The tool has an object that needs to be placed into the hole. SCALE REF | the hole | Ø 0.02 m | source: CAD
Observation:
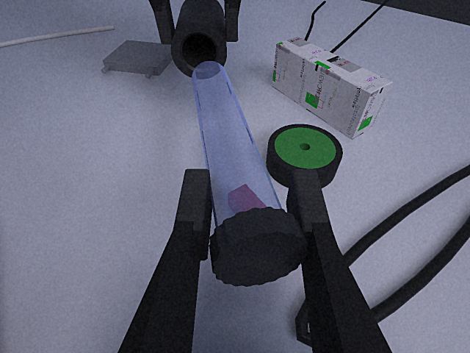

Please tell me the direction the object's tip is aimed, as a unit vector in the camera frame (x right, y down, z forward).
[-0.18, -0.66, 0.73]
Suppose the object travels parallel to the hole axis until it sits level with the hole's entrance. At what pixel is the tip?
(210, 60)
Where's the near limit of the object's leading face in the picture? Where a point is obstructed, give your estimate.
(210, 62)
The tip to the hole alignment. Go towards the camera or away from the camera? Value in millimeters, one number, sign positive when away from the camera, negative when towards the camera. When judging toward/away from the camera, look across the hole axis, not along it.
-4
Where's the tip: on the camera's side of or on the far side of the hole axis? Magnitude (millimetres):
far side, 4 mm
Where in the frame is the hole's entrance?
(199, 53)
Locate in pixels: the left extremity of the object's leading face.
(193, 77)
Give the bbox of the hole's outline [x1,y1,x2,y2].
[181, 35, 216, 69]
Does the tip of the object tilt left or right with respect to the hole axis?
left
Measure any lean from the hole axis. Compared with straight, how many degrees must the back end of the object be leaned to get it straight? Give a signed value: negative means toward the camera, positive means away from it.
+6°
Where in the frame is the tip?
(209, 78)
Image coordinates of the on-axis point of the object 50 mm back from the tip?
(223, 127)
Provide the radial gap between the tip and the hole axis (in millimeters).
8 mm
